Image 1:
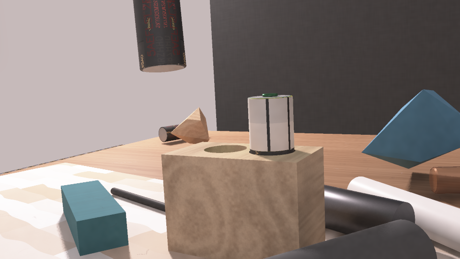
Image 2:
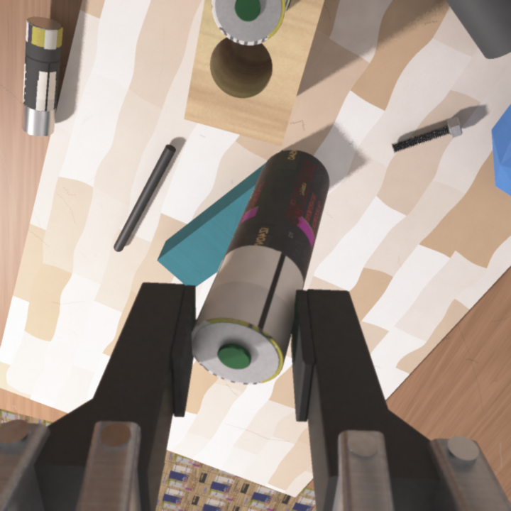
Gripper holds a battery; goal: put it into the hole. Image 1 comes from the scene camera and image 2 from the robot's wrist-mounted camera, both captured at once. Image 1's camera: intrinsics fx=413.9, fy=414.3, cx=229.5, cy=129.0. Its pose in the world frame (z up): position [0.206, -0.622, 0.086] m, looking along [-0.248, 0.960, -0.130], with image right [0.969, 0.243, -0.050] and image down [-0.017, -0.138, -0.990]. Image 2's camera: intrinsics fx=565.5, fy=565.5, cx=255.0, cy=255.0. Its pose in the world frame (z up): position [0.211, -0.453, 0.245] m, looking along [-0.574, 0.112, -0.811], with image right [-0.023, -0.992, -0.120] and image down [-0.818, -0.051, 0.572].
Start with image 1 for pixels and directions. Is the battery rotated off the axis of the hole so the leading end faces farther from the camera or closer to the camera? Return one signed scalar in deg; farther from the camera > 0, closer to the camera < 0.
-8
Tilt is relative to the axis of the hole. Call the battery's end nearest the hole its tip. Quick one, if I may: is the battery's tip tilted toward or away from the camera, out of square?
Toward
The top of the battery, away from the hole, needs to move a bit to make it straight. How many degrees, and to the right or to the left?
2° to the right
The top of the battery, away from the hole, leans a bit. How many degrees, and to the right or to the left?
2° to the left
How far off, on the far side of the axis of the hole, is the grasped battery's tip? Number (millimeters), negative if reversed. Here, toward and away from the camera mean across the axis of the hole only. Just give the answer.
-13.6
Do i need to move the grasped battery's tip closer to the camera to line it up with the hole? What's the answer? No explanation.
no
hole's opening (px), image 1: [225, 148]
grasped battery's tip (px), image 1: [163, 68]
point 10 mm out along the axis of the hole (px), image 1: [224, 129]
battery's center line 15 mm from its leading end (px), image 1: [160, 36]
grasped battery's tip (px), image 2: [295, 179]
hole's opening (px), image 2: [241, 67]
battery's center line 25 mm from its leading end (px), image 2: [278, 228]
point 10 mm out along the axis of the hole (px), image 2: [236, 76]
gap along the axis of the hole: 41.0 mm
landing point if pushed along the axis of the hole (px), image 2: [302, 127]
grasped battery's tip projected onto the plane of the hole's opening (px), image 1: [169, 157]
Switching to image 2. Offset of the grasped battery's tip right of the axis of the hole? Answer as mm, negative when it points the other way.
26.6
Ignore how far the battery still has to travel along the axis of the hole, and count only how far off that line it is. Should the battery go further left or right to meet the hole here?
left
